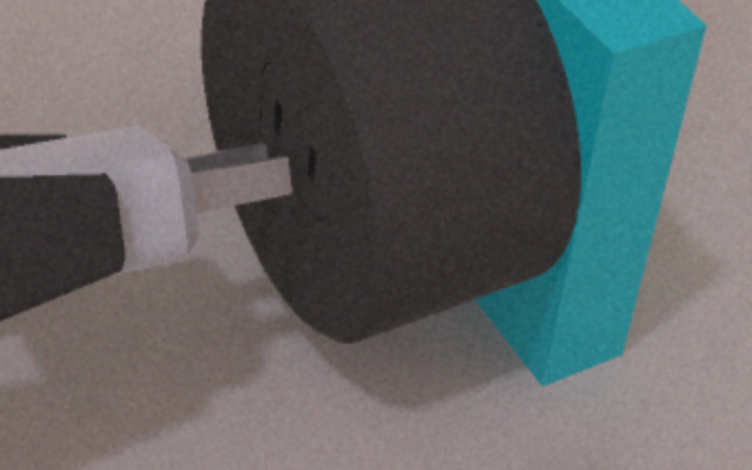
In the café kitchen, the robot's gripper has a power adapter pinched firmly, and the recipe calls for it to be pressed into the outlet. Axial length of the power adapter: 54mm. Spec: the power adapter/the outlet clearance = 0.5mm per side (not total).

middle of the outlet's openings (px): x=294, y=141
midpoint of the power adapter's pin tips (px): x=279, y=167
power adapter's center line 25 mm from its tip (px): x=136, y=194
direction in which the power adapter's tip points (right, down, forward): [0.94, -0.15, 0.29]
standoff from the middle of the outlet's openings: 2.7 mm
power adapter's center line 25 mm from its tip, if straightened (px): x=143, y=209
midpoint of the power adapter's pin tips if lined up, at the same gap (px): x=280, y=145
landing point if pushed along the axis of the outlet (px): x=293, y=162
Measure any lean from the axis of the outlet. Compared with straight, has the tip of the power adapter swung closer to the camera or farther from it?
closer
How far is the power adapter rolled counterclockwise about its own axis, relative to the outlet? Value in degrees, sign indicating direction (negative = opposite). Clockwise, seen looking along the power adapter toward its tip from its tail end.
31
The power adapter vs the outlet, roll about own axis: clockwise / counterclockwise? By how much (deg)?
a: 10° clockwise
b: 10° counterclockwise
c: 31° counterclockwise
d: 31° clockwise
c
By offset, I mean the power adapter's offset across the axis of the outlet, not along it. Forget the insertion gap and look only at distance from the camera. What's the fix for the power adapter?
Move it toward the camera.
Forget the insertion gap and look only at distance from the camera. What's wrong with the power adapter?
Too far from the camera.
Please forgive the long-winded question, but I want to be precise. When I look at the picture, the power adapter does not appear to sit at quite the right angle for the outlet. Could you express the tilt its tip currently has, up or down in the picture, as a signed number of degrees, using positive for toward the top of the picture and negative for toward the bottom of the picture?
-6°
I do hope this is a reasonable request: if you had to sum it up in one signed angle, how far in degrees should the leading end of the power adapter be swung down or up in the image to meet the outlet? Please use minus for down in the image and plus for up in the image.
+6°
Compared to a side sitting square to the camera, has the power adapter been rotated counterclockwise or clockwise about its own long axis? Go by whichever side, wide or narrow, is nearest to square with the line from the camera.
clockwise
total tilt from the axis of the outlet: 8°
